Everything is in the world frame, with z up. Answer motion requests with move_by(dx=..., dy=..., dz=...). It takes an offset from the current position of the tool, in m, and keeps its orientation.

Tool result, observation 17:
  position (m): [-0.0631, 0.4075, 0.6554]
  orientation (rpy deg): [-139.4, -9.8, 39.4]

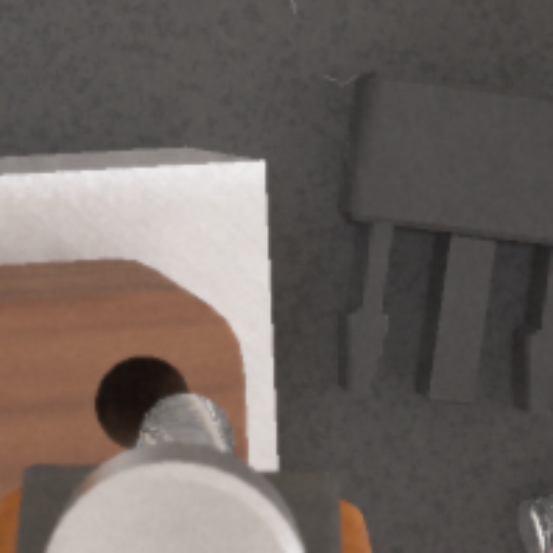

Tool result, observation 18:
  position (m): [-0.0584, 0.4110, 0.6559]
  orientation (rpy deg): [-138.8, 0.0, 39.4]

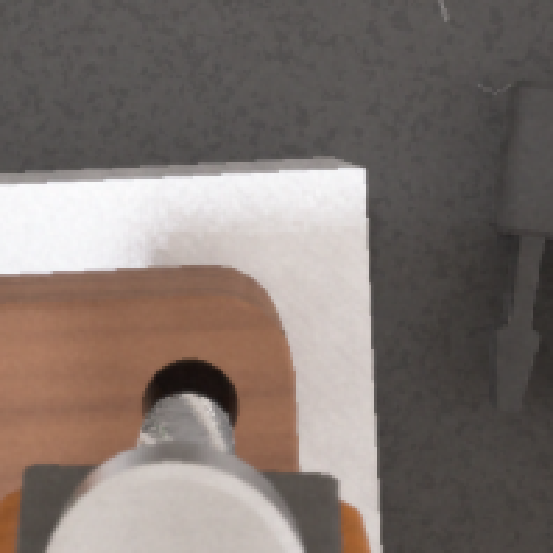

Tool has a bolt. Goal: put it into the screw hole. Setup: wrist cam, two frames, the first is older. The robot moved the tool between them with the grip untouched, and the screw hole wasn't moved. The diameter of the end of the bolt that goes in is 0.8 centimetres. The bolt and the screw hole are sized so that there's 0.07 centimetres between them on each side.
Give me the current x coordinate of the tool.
-0.0584
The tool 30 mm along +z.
move_by(dx=0.0000, dy=0.0000, dz=0.0300)
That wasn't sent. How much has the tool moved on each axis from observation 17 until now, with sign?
[0.0047, 0.0035, 0.0005]
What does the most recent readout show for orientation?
[-138.8, 0.0, 39.4]
